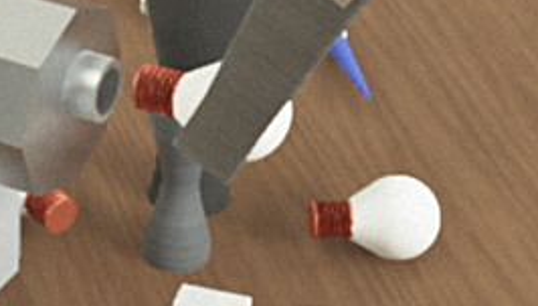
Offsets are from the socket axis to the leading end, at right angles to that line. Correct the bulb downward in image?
Yes
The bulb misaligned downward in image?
No
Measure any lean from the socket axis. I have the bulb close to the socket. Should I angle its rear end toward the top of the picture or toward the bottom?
Bottom
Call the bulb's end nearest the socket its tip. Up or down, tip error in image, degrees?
Down 2°
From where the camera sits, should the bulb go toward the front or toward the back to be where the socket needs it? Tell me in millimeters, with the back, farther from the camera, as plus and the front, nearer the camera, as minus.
+3.2 mm
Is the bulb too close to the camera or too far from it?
Too close
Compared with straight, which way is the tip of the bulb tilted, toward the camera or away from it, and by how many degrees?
Away from the camera, 3°
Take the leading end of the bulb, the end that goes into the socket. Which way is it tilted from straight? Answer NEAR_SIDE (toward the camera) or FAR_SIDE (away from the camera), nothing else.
FAR_SIDE
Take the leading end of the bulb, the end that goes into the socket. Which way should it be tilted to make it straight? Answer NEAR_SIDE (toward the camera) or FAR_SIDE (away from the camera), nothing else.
NEAR_SIDE
